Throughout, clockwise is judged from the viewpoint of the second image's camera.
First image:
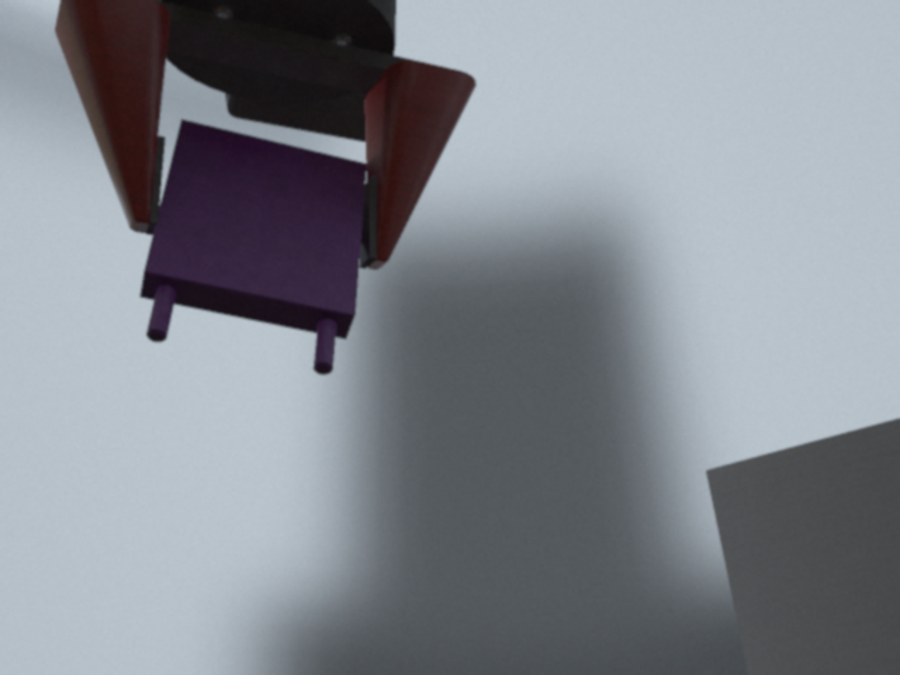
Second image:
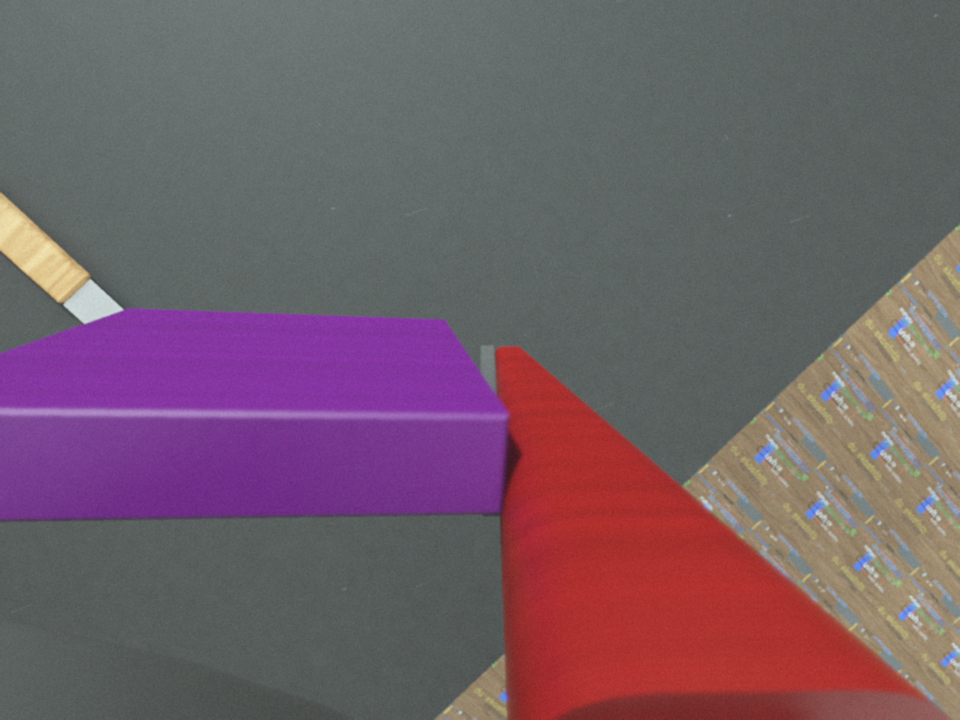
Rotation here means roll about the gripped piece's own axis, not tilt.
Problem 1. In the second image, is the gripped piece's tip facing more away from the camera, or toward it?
away

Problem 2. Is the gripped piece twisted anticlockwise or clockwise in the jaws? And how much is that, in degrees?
clockwise, 4°

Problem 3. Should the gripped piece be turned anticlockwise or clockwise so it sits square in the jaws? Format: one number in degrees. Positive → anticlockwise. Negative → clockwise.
4
